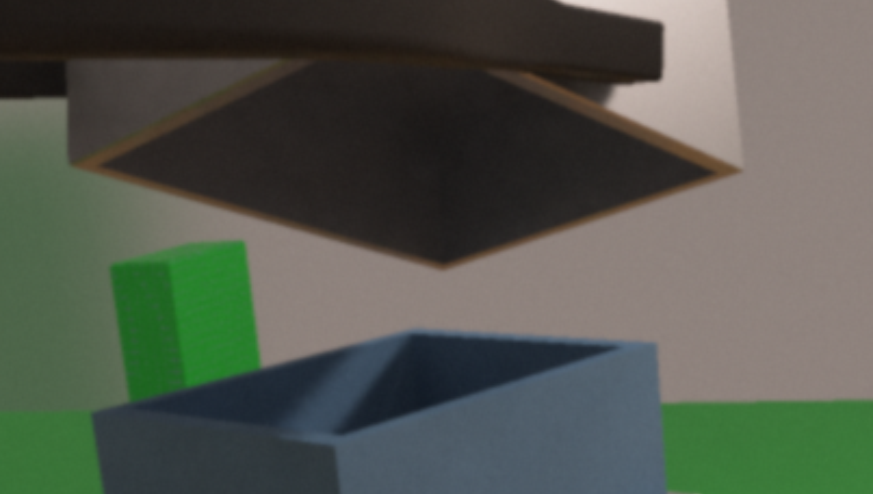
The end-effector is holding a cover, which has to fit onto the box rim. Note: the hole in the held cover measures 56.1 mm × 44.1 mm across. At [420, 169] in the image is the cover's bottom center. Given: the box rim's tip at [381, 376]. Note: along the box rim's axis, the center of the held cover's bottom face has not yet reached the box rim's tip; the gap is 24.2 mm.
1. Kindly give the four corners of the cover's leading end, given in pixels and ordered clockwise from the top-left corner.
[67, 166], [386, 12], [743, 172], [442, 271]
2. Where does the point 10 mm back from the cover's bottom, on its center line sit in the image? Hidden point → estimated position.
[415, 87]
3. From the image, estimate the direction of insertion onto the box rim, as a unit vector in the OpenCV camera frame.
[0.09, 0.97, 0.24]
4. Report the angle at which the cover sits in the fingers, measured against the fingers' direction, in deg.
101.6°
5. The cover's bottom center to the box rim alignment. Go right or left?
Left
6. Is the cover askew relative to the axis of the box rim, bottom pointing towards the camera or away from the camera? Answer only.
Towards
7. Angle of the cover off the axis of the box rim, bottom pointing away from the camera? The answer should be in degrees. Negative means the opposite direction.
-24.6
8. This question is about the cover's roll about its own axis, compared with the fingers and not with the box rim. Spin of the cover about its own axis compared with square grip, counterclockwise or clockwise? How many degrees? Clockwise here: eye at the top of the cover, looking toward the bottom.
Clockwise, 1.7°
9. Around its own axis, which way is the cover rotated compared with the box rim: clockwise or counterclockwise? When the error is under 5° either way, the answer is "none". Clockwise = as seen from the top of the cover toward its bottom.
none
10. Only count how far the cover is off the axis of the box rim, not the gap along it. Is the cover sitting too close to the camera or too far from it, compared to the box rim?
Too close
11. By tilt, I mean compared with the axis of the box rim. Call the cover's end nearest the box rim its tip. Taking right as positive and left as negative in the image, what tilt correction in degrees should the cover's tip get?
2.7°
